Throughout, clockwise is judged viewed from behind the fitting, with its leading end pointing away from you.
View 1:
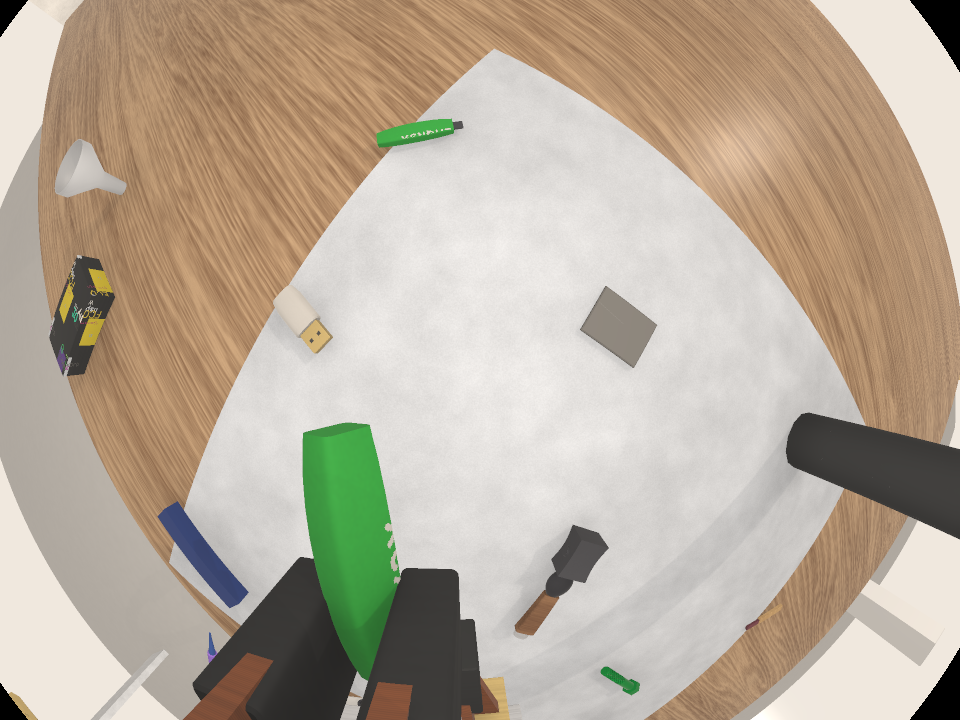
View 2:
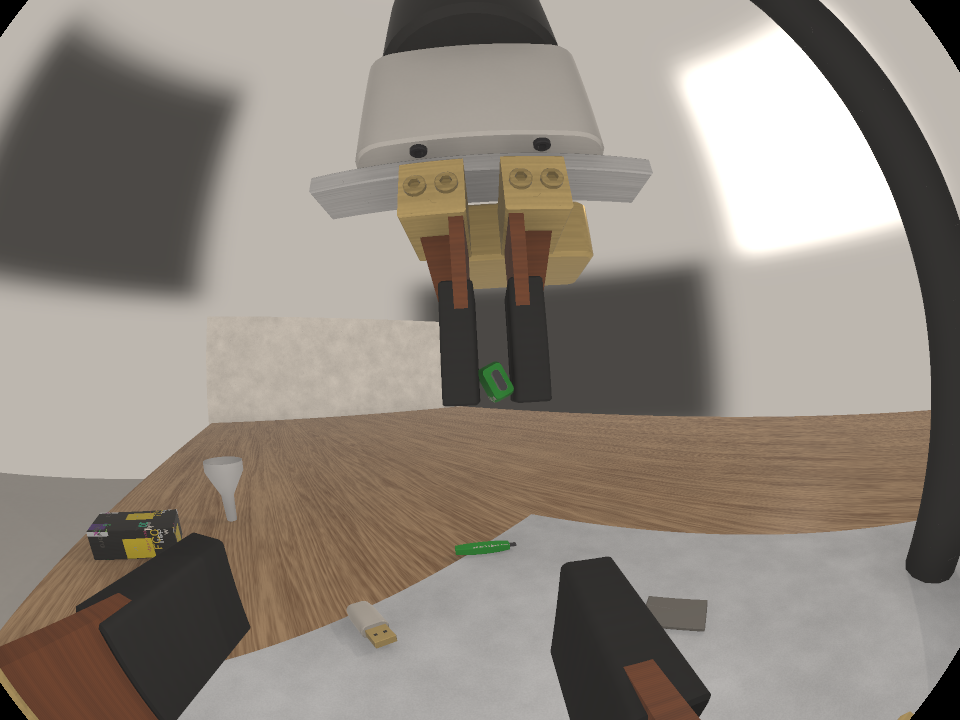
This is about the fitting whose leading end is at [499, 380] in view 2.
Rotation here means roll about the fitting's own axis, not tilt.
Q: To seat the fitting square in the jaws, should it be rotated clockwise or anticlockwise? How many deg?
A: anticlockwise, 26°
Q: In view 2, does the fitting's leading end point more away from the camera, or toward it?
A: toward
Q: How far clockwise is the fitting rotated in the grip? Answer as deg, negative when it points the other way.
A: +26
